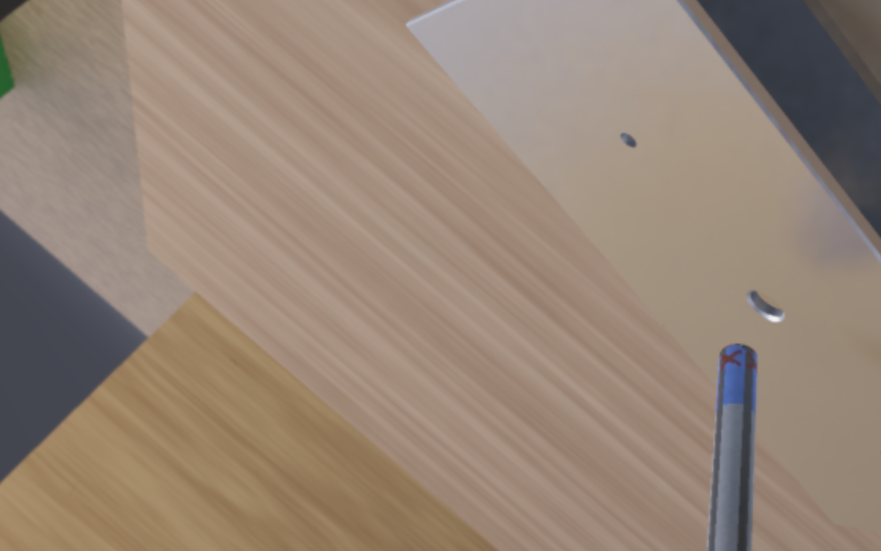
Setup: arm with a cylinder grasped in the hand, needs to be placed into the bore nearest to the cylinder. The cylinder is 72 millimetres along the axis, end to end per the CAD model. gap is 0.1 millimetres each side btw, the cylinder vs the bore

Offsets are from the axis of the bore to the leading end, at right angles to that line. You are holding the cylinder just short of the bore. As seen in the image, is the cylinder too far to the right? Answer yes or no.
Yes
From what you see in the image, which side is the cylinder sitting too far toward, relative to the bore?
The right
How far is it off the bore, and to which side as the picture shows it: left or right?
1 mm to the right
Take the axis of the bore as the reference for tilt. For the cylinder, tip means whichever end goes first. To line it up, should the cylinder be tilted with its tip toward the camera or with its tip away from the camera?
Tilt it 23° with its tip toward the camera.
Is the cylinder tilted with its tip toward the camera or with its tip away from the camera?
It's tilted 23° with its tip away from the camera.
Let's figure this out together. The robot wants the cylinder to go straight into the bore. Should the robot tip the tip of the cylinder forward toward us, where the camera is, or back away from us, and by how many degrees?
Forward toward us, 23 degrees.
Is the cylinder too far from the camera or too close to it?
Too close to the camera, by 5 mm.
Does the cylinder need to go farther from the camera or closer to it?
Farther from the camera, by 5 mm.
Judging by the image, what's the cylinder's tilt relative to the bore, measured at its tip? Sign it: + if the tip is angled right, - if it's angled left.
-23°
